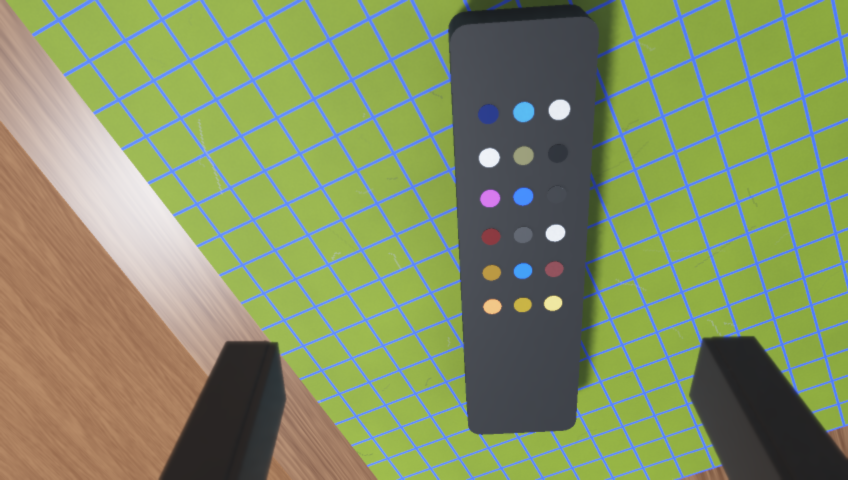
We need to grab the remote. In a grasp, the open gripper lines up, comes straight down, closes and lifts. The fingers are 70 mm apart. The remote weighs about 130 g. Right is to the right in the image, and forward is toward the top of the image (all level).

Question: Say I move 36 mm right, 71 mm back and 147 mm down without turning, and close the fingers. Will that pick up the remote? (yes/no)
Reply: yes

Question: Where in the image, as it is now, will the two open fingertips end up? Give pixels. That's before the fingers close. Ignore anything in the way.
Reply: (452, 265) and (625, 263)

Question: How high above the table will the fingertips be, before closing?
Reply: 7 mm

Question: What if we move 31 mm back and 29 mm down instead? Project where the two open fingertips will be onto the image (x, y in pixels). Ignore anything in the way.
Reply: (318, 390) and (625, 388)

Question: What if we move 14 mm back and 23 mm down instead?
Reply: (308, 349) and (644, 346)

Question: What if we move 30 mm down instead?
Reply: (308, 273) and (645, 270)

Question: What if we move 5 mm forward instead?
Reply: (279, 346) and (700, 342)

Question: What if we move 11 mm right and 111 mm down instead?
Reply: (383, 132) and (610, 129)

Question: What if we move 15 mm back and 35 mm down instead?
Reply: (316, 321) and (629, 318)
